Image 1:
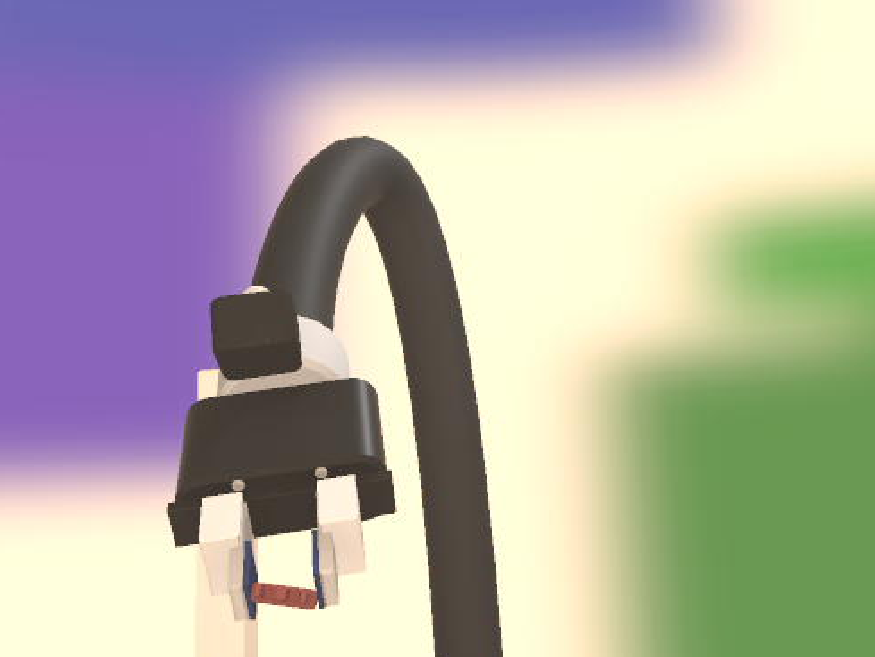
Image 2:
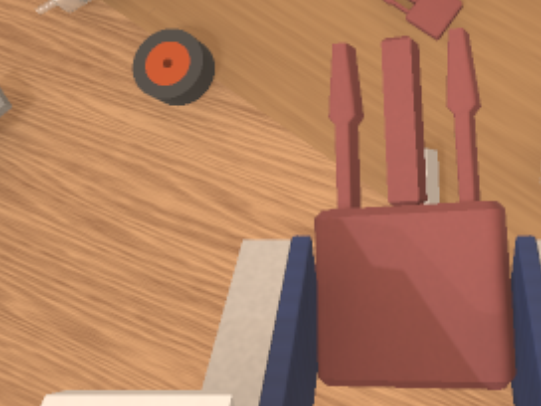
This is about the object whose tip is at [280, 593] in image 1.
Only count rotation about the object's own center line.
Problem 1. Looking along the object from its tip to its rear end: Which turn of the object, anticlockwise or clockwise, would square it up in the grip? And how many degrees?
16° anticlockwise
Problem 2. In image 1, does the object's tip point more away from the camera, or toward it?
toward
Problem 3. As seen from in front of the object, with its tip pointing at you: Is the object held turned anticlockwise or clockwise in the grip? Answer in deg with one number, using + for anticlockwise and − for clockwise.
-16
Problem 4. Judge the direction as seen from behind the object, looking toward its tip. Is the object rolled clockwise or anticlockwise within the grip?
anticlockwise
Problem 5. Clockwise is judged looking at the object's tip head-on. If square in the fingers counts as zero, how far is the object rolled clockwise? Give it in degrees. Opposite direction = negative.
+16
